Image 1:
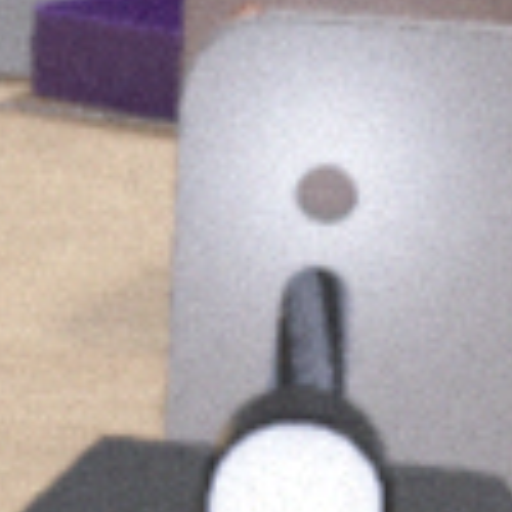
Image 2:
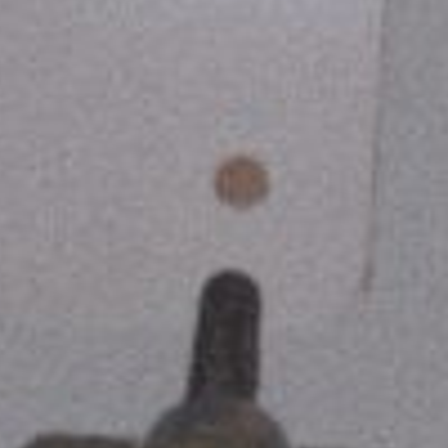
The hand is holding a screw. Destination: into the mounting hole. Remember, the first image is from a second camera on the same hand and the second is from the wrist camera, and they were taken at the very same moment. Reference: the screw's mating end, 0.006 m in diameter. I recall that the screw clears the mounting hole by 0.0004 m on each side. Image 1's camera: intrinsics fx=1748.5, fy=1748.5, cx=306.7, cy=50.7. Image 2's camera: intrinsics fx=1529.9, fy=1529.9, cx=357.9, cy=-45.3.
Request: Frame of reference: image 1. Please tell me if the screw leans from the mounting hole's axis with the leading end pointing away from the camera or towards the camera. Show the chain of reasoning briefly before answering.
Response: Leading end at (316, 298)
30 mm back along its center line: (302, 438)
If it were straight, that would be at (302, 450)
The difference has a component of 11.2 px towards the camera
At about 14.04 px/mm, that's 11.2 / 14.04 = 0.8 mm
Its back end leans asin(0.8 / 30) = 2° that way, so its leading end points away from the camera
Answer: Away

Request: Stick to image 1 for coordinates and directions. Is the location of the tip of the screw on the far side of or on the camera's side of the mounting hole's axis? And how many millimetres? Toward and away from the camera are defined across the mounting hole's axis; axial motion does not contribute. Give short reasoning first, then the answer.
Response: Image 1: leading end at (316, 298), mounting hole at (326, 194)
Image 2: leading end at (230, 297), mounting hole at (241, 182)
Let g be the gap along the axis, d the offset away from image 1's camera, and s the offset to the right in image 1
s ≈ 0.0 mm
In image 1 it looks 8.7 mm out along the axis: 0.28 g + 0.96 d = 8.7
In image 2 it looks 10.9 mm out along the axis: 0.25 g - 0.97 d + 0.01 s = 10.9
Solving: g = 36.9 mm, d = -1.7 mm
Answer: Camera's side, 1.7 mm
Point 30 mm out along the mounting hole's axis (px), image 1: (317, 290)
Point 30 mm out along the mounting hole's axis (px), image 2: (234, 258)
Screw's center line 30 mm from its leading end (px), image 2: (218, 437)
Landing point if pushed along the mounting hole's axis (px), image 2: (240, 196)
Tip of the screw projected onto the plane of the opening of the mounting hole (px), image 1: (327, 179)
